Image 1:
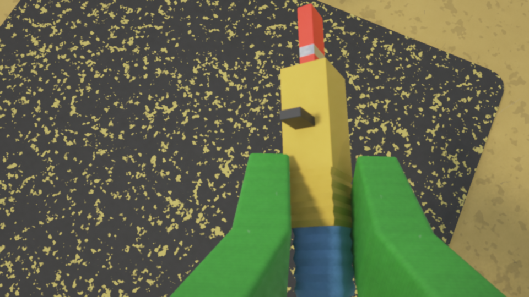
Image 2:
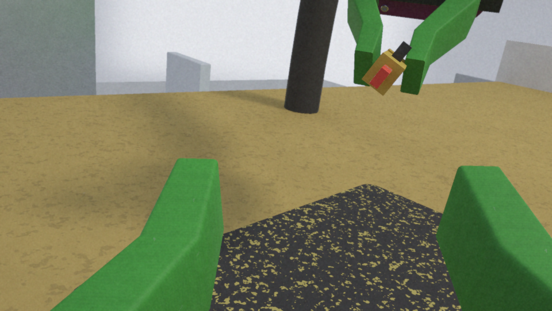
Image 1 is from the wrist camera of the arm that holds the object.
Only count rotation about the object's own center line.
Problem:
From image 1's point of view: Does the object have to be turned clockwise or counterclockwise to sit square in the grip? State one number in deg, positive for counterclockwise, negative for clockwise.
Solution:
-28

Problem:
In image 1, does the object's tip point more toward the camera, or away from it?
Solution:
away

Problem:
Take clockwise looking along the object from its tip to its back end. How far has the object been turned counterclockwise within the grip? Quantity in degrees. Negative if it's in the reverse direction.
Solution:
-28

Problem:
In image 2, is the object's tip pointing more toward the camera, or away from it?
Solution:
toward
